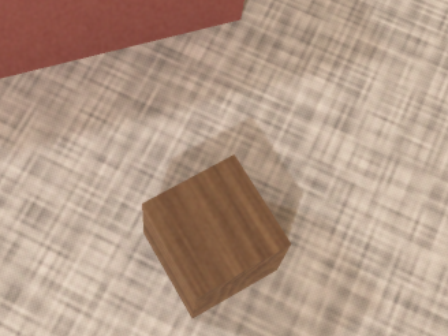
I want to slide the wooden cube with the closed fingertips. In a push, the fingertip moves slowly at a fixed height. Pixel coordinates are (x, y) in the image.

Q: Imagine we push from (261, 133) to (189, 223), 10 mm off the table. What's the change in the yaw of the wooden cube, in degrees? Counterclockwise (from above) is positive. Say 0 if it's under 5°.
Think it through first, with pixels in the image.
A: In the image, it goes mostly down.
The center of mass is at (212, 238). Projected to the push's height, it's at (211, 242).
The push's line passes left of the center of mass.
Pushing down, left of the center of mass, turns it counterclockwise.
Answer: 34
